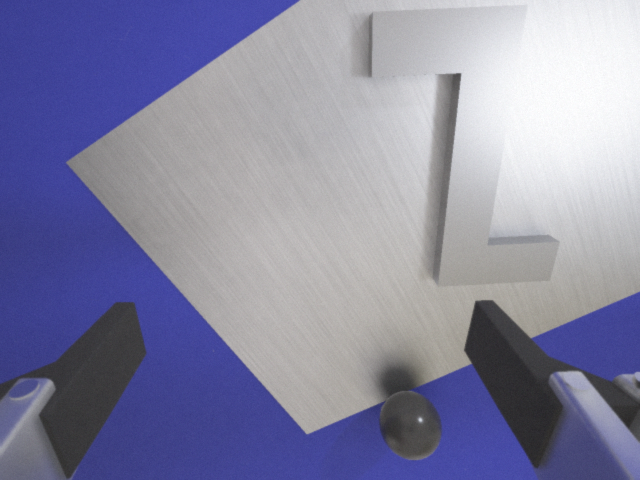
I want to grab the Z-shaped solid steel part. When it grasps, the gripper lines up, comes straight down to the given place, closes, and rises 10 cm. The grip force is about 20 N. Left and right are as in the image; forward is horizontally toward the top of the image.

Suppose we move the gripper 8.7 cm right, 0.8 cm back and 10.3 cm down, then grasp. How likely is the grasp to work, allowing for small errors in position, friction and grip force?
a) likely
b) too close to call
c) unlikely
a

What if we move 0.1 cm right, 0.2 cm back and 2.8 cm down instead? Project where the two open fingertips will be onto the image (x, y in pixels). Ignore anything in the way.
(177, 284) and (439, 283)

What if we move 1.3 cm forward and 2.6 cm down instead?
(166, 251) and (444, 250)
